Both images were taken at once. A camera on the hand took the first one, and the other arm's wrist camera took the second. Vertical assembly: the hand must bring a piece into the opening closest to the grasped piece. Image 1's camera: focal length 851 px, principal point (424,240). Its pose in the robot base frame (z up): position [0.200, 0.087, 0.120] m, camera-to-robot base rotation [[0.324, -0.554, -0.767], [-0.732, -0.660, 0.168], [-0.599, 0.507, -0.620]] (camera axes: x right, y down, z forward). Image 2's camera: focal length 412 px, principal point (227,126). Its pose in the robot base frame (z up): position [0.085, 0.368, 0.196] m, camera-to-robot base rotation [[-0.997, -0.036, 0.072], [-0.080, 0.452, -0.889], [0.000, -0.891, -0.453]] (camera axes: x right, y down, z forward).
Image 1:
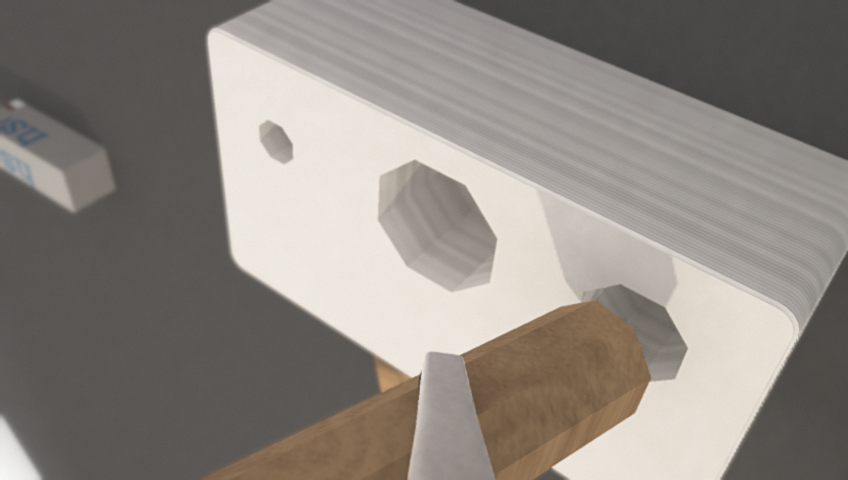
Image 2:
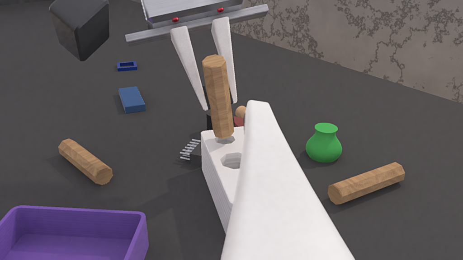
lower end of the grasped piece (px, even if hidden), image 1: (600,356)
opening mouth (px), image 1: (628,335)
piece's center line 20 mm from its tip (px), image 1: (495,415)
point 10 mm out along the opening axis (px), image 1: (594,379)
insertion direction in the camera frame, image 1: [0.60, -0.51, 0.62]
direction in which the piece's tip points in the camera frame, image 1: [0.75, -0.27, 0.61]
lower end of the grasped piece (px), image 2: (223,132)
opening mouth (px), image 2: (224,139)
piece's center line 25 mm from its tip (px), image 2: (220,108)
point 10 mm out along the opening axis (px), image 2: (224,128)
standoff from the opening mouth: 7 mm
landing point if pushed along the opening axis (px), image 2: (223,139)
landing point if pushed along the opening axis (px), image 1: (624,326)

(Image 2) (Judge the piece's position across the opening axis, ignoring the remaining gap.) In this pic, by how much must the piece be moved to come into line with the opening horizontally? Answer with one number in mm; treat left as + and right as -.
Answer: -1 mm

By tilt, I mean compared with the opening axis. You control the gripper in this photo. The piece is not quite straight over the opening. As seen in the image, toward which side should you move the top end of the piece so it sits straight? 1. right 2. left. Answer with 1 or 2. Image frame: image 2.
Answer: 1

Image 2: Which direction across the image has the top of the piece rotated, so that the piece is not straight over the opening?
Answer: Left

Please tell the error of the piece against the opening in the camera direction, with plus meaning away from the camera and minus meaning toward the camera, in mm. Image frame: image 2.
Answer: -1 mm

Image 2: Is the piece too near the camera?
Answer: Yes

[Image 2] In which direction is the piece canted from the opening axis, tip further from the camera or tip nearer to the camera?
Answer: further

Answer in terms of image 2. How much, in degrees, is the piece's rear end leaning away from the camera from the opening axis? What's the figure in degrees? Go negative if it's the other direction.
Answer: -15

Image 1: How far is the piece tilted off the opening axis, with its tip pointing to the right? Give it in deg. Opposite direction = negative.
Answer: 15

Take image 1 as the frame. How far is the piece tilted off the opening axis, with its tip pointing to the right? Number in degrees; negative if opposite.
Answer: 15

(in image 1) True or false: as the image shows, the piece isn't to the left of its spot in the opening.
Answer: False

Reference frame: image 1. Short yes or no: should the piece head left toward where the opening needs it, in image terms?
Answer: No

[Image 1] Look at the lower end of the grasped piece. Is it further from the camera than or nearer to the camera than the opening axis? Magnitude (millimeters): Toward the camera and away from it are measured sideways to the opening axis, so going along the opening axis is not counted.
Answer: 1 mm nearer

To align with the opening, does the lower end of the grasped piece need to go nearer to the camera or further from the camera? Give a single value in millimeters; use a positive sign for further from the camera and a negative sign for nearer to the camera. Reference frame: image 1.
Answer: 1
